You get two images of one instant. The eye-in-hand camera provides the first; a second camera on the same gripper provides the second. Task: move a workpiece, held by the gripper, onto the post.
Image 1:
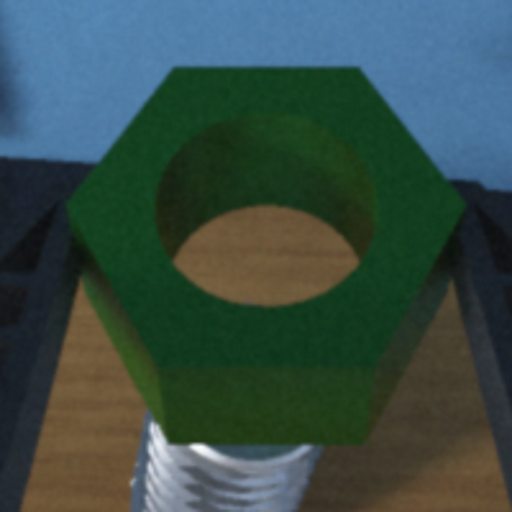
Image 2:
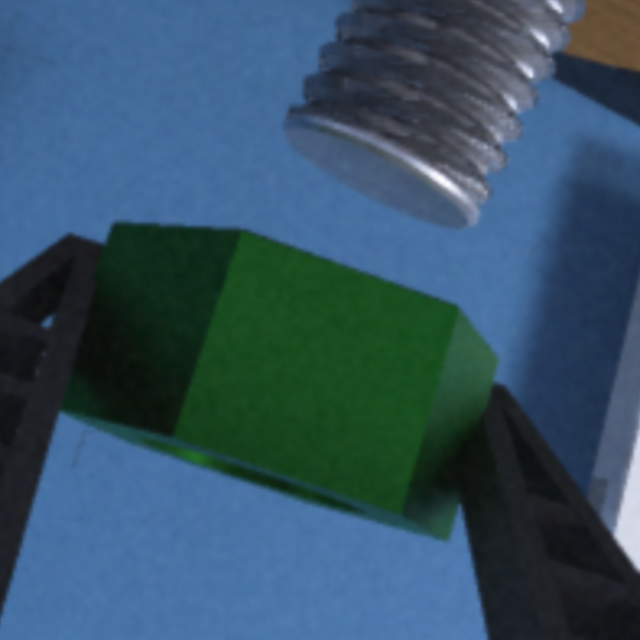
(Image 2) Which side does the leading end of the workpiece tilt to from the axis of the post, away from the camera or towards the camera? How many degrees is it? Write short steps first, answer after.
If it were straight, the workpiece would be seen about 83° from end-on
It's seen about 80° from end-on
Its back end leans 83 - 80 = 3° towards the camera, so its leading end points away from the camera
Final answer: away, 3°
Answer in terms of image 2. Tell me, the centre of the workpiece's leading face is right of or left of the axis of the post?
left
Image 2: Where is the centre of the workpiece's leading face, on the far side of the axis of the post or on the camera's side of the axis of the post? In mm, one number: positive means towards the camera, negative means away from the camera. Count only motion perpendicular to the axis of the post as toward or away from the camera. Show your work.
Image 2: leading end at (309, 289), post at (375, 179)
Image 1: leading end at (266, 293), post at (248, 379)
Let g be the gap along the axis, d the offset away from image 2's camera, and s the offset to the right in image 2
s ≈ -0.8 mm
In image 2 it looks 13.8 mm out along the axis: 0.98 g + 0.21 d = 13.8
In image 1 it looks 10.3 mm out along the axis: 0.5 g + 0.79 d - 0.34 s = 10.3
Solving: g = 13.1 mm, d = 4.4 mm
Final answer: -4.4
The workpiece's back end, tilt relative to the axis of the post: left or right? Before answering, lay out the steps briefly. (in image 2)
Leading end at (309, 289)
20 mm back along its center line: (251, 471)
If it were straight, that would be at (221, 459)
The difference has a component of 32.7 px right
At about 9.68 px/mm, that's 32.7 / 9.68 = 3.4 mm
Its back end leans asin(3.4 / 20) = 10° that way, so its leading end points left
Final answer: right
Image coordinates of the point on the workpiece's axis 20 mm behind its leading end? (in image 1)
(266, 206)
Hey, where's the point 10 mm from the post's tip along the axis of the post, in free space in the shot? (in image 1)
(260, 338)
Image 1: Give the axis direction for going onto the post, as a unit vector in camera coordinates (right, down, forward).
[-0.16, 0.70, 0.70]
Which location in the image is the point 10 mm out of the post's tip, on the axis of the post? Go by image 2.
(332, 262)
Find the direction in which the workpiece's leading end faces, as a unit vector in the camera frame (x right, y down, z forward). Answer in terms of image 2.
[0.30, -0.91, 0.28]
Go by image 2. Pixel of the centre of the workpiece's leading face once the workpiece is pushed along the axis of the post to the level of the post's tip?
(365, 182)
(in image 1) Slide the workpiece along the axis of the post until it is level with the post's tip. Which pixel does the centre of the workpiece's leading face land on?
(249, 348)
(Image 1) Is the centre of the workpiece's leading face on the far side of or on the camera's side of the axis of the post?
far side
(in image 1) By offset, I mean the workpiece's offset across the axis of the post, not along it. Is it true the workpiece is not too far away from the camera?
No
